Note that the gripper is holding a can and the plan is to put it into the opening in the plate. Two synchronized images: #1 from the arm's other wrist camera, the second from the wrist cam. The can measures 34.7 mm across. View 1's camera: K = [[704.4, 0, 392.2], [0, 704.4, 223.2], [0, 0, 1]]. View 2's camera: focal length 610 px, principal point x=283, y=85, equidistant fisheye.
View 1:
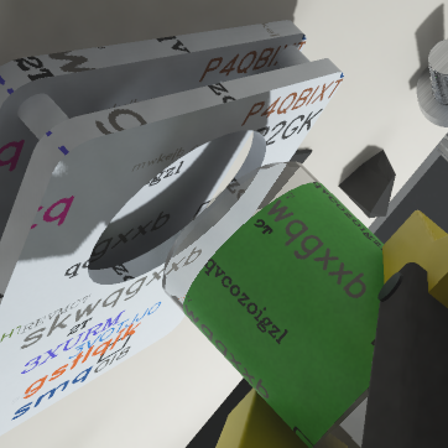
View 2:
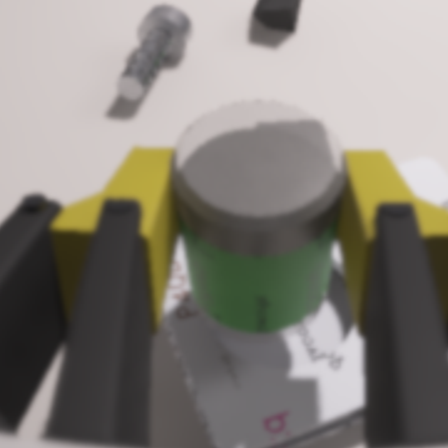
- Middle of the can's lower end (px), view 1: x=230, y=222
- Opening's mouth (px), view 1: x=183, y=209
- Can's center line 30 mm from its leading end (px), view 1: x=341, y=335
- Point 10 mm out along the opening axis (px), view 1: x=217, y=246
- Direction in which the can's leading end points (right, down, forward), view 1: [-0.71, -0.69, 0.17]
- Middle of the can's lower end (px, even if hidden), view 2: x=258, y=286
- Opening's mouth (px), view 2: x=280, y=298
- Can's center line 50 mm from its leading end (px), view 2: x=258, y=155
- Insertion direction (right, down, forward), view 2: [-0.07, 0.78, 0.62]
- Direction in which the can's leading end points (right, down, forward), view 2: [-0.03, 0.76, 0.65]
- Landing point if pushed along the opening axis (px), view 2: x=257, y=305
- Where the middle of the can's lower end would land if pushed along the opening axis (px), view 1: x=197, y=186

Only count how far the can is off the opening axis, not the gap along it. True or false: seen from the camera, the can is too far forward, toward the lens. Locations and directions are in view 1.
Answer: True

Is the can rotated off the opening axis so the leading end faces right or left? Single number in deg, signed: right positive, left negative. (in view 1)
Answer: -1

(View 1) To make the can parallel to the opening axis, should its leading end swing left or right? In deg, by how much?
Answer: Right, 1°

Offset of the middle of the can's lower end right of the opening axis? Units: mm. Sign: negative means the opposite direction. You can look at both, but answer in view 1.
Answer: +4.9

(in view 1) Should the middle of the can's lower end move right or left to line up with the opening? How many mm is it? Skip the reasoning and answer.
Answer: Left, 4.9 mm

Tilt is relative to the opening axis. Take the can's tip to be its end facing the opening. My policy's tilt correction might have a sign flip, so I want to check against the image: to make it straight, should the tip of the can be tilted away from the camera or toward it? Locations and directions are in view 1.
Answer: The tip should be tilted toward the camera.

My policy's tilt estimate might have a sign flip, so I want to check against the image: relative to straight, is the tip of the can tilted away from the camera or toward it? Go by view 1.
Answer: The tip is tilted away from the camera.
